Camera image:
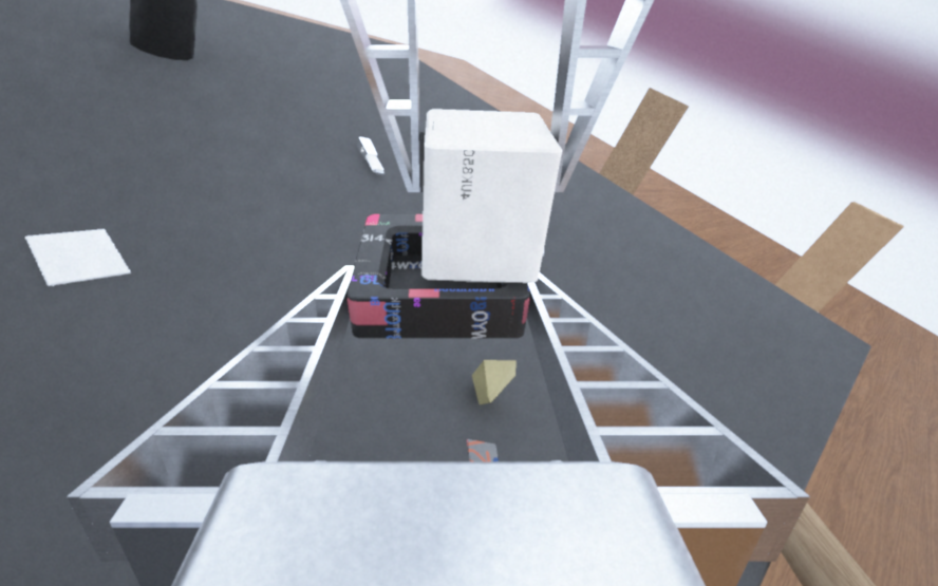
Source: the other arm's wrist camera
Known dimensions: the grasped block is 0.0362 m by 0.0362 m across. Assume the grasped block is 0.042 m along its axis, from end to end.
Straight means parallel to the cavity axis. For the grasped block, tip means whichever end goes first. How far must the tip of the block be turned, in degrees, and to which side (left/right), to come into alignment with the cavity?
2 degrees, right
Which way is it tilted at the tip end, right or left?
left
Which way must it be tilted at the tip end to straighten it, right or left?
right
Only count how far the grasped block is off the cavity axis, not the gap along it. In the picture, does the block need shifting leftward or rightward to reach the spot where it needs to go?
It needs shifting leftward.
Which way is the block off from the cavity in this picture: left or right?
right
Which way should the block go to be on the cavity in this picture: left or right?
left
